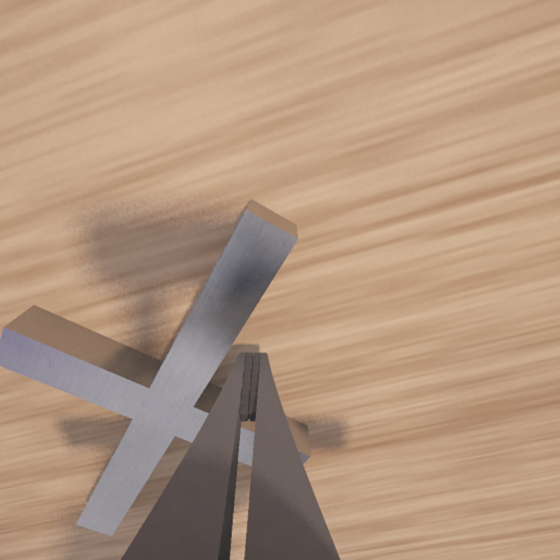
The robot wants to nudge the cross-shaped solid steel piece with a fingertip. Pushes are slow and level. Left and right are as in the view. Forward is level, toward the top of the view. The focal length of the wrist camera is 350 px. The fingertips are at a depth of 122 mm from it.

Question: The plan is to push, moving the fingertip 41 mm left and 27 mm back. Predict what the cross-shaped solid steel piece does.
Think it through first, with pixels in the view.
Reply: The push goes from (253, 356) to (148, 413).
In the view, it goes mostly left.
The center of mass is at (168, 398). Projected to the push's height, it's at (166, 404).
The push's line passes through the center of mass.
Pushing left, through the center of mass, slides it with almost no turn.
Answer: It slides along with almost no turn.

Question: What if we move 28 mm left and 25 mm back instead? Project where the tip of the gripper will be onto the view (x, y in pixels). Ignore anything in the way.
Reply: (181, 410)

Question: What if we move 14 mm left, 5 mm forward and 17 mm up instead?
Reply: (201, 376)

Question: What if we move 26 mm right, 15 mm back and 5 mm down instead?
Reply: (324, 380)
